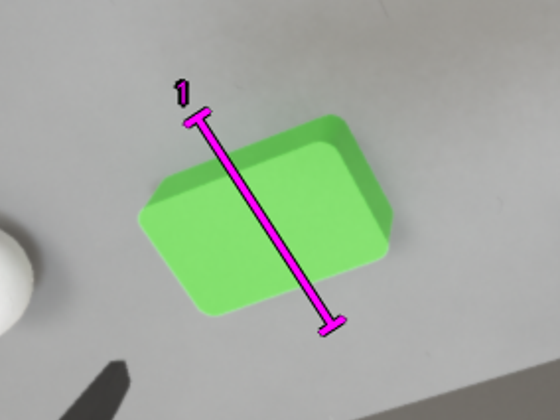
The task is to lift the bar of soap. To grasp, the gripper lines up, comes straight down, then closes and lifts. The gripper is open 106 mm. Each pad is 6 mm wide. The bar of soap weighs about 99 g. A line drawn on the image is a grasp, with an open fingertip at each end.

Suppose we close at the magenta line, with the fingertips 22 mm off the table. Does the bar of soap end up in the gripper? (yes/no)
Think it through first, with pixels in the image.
Open fingertips: (197, 117) and (332, 325)
Way in: clear.
The fingers overlap it by 4 mm from their tips.
Width at the pads: 55 mm
Once gripped, the pads press on it head-on.
Weight: about 99 g
Center of mass: (271, 217), 2 mm horizontally from the middle of where it's gripped
The pads can hold that.
Answer: yes
